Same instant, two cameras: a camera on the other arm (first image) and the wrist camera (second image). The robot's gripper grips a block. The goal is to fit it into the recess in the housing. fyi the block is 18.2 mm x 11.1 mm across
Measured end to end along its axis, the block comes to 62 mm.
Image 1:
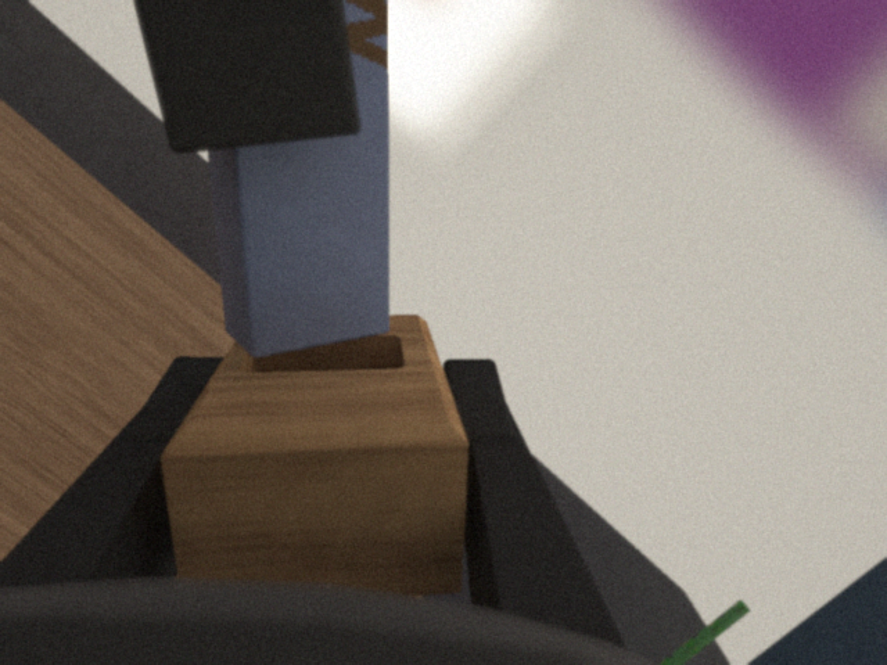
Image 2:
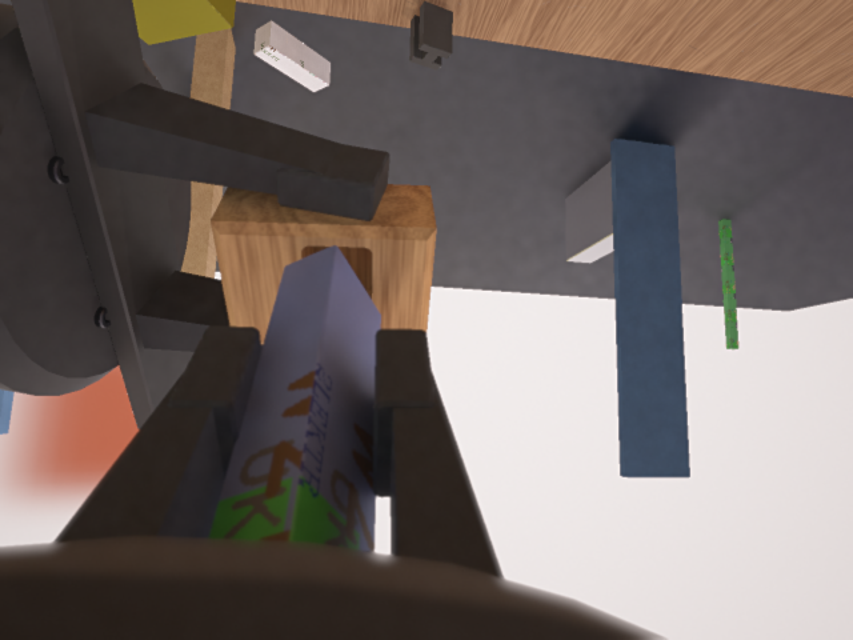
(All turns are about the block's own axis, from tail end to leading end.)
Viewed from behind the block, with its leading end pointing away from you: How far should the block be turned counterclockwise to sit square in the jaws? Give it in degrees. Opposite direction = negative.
-28
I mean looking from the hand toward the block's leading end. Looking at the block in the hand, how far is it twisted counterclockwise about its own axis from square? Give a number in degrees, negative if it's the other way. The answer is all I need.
+28
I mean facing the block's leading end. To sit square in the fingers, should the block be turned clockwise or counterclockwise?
Counterclockwise
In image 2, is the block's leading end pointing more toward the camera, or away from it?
Away
